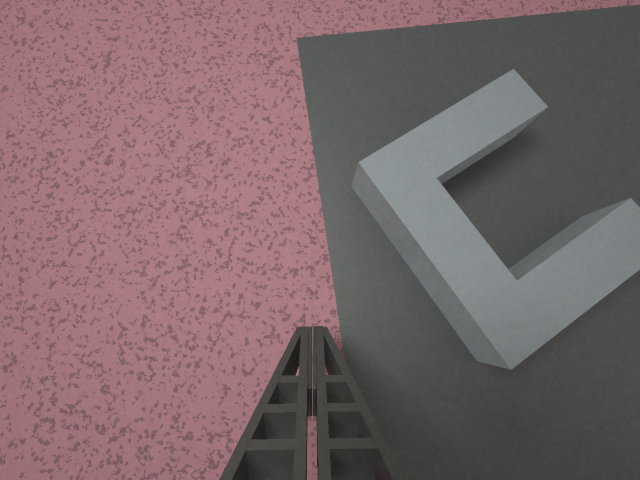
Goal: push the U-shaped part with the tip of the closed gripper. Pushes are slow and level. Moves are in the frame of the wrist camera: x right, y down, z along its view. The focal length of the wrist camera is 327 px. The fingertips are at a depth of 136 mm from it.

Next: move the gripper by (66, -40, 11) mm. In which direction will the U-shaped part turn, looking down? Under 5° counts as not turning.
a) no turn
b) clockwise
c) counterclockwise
a

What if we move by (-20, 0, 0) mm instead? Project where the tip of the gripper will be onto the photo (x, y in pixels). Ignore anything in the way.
(264, 339)
